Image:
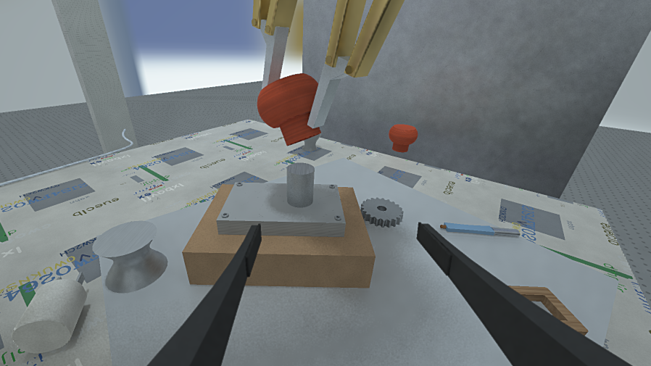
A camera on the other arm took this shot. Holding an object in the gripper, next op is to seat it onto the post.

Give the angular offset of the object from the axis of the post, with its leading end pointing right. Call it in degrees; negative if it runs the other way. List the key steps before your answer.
Leading end at [304, 139]
30 mm back along its center line: [289, 101]
If it were straight, that would be at [305, 98]
The difference has a component of 15.6 px left
At about 1.38 px/mm, that's 15.6 / 1.38 = 11.3 mm
Its rear end leans asin(11.3 / 30) = 22° that way, so its leading end points right
So: +22
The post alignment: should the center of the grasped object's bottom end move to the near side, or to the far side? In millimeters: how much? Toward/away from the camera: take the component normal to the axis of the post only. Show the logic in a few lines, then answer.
Leading end at [304, 139], post at [300, 168]
Gap along the axis ≈ 28.2 mm
Pushed straight on, it lands at [303, 173]
Its miss has a component of 4.7 px to the near side
Scale that way ≈ 0.53 px/mm
Offset = 4.7 / 0.53 = 8.9 mm
So: far side, 8.9 mm
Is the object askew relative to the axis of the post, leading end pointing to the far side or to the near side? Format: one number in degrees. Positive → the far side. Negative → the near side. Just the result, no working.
-21
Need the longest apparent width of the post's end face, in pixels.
28 px
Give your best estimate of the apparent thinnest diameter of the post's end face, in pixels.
12 px
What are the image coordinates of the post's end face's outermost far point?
[300, 162]
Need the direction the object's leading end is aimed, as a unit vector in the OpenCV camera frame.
[0.35, 0.93, 0.09]
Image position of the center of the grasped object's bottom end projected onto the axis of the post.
[301, 135]
